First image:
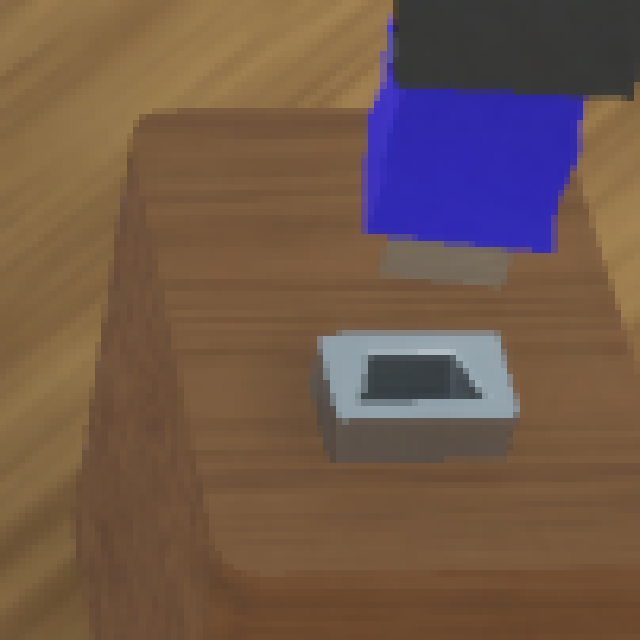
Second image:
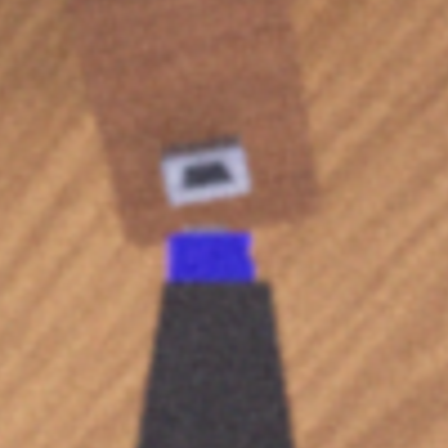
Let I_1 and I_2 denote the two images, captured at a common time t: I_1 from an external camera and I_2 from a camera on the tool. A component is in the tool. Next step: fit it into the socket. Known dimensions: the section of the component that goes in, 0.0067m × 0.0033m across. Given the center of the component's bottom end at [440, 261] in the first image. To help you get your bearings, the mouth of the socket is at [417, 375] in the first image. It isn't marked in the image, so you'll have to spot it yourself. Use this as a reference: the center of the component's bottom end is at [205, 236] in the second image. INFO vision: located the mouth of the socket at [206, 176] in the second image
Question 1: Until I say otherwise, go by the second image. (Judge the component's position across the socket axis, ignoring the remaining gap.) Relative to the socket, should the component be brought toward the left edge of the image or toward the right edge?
It should be brought toward the right edge.

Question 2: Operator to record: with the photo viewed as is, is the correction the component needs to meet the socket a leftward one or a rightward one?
Rightward

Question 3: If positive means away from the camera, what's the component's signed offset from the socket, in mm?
+1.9 mm

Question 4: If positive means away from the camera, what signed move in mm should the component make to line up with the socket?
-1.9 mm
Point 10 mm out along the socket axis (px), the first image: [447, 247]
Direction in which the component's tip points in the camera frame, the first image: [-0.04, 0.68, 0.73]
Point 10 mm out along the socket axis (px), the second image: [210, 219]
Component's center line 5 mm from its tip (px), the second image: [208, 260]
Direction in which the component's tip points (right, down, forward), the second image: [-0.06, -0.59, 0.80]
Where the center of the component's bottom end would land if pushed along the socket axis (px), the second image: [201, 189]
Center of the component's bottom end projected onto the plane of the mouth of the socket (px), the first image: [408, 398]
